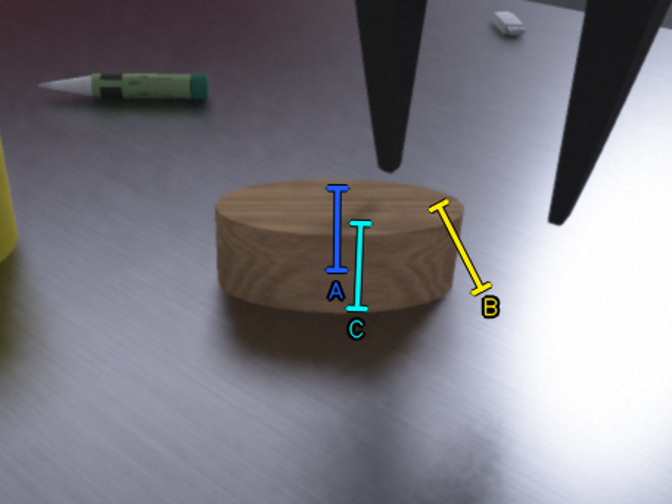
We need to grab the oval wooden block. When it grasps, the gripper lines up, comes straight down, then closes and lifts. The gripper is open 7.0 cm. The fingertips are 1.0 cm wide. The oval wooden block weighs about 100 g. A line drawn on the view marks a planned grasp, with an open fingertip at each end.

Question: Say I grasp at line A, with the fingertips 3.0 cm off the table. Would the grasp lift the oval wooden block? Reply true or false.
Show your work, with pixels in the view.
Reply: Open fingertips: (336, 270) and (337, 188)
Way in: clear.
The fingers overlap it by 1.0 cm from their tips.
Width at the pads: 4.9 cm
Once gripped, the pads press on it head-on.
Weight: about 100 g
Center of mass: (337, 243), 0.1 cm horizontally from the middle of where it's gripped
The pads can hold that.
Answer: true
